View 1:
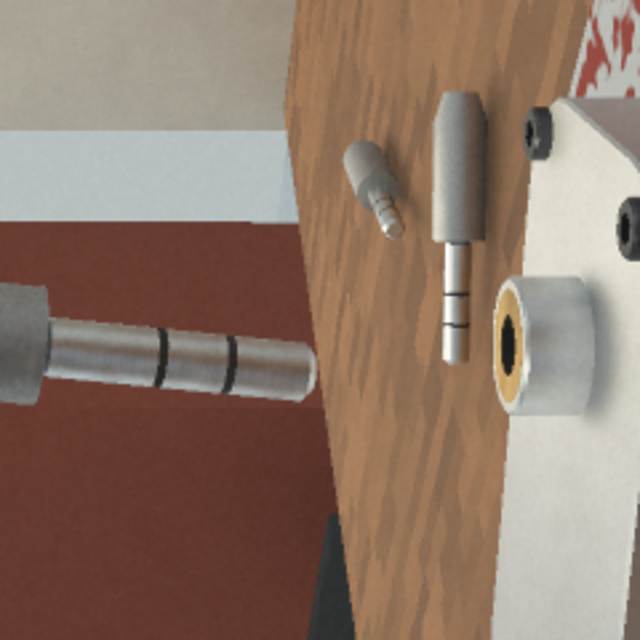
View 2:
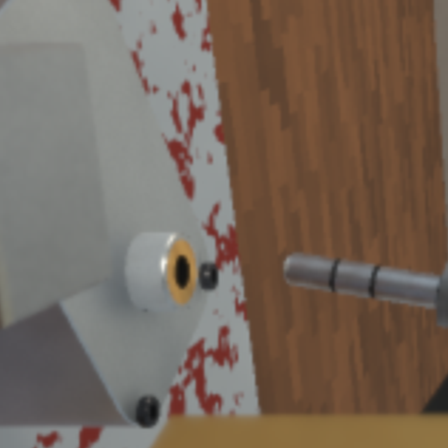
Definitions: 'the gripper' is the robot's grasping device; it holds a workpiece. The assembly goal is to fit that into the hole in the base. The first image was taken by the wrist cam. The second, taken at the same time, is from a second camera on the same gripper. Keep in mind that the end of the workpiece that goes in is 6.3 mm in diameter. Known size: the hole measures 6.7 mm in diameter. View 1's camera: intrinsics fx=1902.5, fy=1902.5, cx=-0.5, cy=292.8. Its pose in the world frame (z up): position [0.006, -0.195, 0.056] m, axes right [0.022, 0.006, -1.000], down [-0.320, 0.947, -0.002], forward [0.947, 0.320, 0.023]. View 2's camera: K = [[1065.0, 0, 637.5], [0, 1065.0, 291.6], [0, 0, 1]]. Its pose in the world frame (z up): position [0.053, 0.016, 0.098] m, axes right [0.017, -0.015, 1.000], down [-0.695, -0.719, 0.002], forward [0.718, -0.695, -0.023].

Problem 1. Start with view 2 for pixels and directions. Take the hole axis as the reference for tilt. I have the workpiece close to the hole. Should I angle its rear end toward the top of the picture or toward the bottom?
Top

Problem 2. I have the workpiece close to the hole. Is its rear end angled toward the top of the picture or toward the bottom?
Bottom

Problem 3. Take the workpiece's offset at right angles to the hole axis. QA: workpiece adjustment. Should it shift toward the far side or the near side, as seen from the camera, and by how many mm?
Far side, 3 mm

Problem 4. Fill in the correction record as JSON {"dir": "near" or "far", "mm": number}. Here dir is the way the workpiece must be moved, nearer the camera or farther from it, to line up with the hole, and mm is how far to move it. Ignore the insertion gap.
{"dir": "far", "mm": 3}

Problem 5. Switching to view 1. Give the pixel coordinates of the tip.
(310, 372)

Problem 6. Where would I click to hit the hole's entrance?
(508, 345)

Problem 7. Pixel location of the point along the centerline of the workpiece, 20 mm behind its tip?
(130, 355)

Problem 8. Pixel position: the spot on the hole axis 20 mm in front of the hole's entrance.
(324, 345)

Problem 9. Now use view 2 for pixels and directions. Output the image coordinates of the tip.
(287, 267)

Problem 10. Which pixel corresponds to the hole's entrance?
(182, 271)

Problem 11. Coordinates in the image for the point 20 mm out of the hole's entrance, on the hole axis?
(285, 272)

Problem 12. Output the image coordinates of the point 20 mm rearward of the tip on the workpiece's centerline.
(392, 284)

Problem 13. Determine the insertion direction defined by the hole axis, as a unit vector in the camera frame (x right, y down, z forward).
[-1.00, 0.00, 0.02]

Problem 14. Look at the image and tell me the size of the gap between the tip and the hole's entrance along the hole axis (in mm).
22

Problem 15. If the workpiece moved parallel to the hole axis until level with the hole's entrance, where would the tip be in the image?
(175, 267)

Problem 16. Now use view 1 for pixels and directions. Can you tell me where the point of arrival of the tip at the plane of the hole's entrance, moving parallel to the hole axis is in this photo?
(509, 373)

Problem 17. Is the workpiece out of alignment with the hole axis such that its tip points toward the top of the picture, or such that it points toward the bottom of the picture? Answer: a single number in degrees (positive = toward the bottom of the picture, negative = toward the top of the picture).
5
